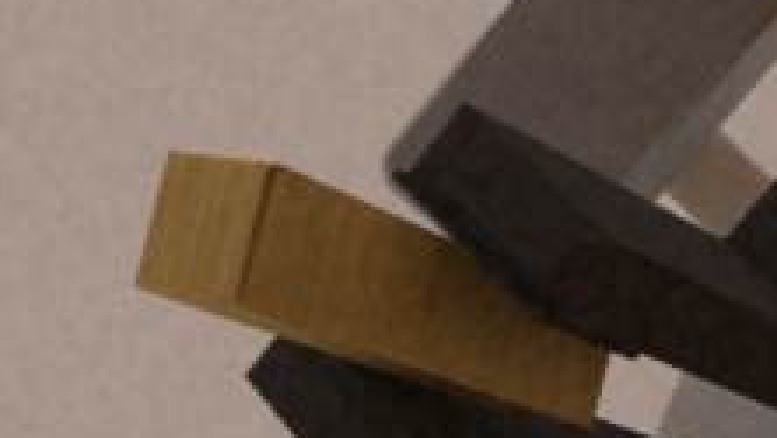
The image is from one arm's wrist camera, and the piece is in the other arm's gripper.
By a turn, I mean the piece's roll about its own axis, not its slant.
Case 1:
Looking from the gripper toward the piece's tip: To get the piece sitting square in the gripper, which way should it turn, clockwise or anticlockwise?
Anticlockwise
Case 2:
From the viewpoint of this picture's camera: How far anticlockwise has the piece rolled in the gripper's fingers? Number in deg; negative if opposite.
31
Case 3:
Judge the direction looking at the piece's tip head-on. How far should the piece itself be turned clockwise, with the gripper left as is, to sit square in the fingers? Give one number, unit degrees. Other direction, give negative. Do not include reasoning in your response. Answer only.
31
